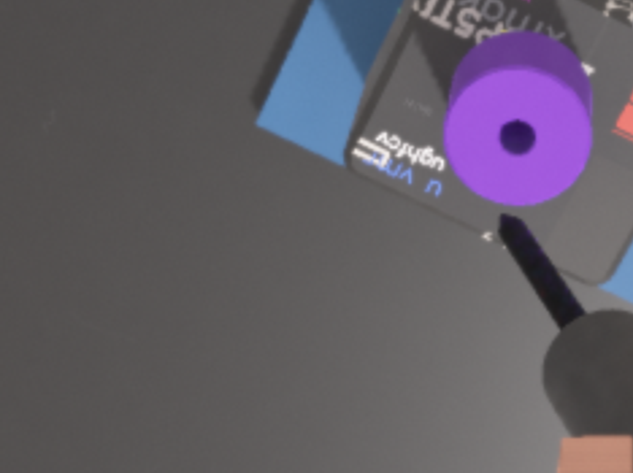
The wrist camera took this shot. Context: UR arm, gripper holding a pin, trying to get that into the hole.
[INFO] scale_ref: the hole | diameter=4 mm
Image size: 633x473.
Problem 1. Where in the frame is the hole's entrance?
[516, 137]
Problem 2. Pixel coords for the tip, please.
[502, 214]
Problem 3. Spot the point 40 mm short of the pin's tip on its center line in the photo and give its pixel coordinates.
[612, 380]
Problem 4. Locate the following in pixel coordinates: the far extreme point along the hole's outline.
[514, 154]
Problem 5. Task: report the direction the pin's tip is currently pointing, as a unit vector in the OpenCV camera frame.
[-0.28, -0.43, 0.86]
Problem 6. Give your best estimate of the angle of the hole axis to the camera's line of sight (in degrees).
21°
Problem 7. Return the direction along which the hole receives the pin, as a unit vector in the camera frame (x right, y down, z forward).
[0.00, -0.46, 0.89]
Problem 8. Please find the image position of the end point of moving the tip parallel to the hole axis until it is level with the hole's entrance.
[510, 146]
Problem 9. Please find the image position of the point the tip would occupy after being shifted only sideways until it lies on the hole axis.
[509, 205]
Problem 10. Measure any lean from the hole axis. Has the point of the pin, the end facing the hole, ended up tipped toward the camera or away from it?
Away from it
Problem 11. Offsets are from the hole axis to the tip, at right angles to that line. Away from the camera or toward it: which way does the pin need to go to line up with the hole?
toward
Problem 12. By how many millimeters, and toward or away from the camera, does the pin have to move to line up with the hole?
1.1 mm toward the camera.
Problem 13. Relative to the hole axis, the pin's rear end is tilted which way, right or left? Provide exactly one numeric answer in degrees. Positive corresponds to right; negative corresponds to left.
+16
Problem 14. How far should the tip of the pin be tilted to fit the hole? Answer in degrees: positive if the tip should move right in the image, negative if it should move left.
+16°
